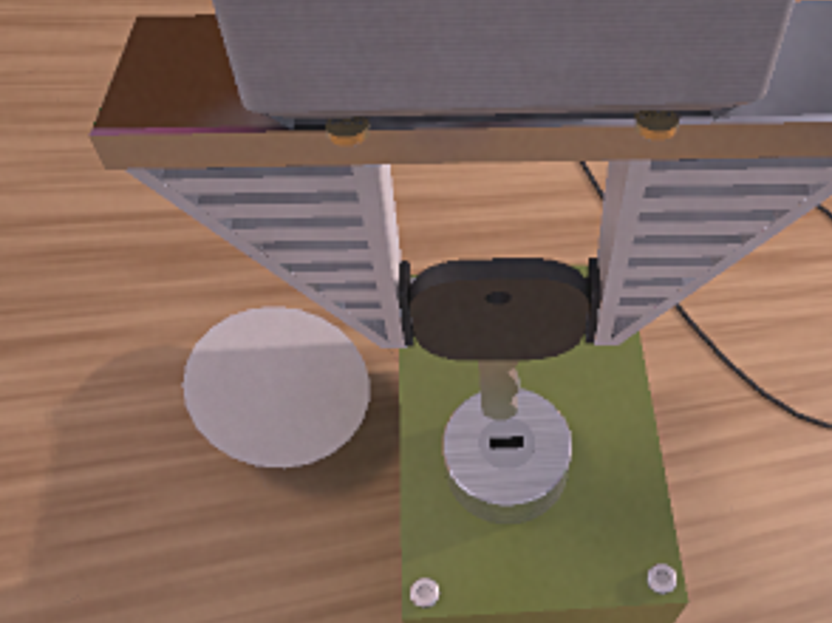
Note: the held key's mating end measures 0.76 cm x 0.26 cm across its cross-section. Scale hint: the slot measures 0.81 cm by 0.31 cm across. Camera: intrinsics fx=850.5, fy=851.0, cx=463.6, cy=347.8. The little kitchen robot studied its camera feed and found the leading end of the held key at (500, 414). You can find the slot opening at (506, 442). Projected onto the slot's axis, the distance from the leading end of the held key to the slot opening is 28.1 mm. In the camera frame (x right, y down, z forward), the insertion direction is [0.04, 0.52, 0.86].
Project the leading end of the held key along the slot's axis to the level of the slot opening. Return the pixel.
(501, 467)
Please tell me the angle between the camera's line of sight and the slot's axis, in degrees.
24.7°
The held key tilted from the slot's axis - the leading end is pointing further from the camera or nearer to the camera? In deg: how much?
Further, 4.7°
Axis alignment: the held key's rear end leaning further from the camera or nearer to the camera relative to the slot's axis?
Nearer
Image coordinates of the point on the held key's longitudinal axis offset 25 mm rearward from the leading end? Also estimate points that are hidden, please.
(499, 362)
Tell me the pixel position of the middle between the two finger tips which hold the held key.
(498, 329)
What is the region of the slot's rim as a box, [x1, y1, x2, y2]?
[489, 436, 524, 449]
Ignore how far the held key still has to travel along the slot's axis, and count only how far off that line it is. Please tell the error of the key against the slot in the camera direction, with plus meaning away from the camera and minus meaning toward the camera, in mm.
-6.4 mm
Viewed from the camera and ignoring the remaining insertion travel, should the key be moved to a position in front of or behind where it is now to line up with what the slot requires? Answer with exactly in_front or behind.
behind
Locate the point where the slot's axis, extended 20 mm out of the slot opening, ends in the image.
(507, 404)
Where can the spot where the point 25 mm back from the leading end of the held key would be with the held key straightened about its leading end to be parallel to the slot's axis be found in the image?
(500, 352)
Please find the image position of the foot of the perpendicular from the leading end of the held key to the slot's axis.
(507, 387)
